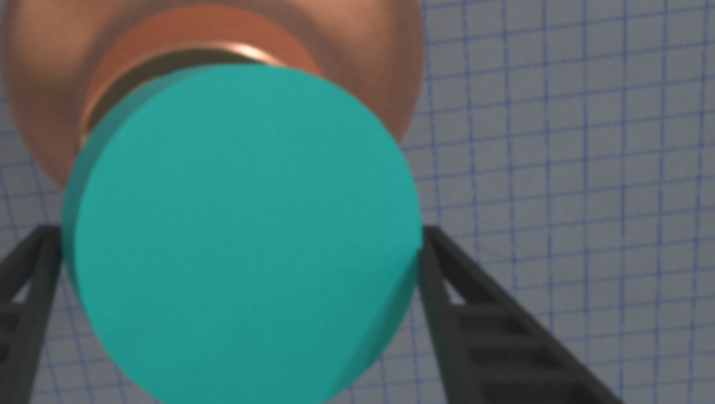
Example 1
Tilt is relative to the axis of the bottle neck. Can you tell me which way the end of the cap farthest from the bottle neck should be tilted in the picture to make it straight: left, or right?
Left

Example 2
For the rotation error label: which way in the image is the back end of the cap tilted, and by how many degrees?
Right, 14°

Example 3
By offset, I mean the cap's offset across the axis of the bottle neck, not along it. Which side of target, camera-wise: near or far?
Far.

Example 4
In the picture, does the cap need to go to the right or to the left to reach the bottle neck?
It needs to go to the left.

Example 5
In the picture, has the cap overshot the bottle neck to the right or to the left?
It has overshot to the right.

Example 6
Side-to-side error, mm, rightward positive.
2 mm

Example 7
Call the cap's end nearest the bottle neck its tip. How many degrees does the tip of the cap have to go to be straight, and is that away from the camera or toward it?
24°, toward the camera
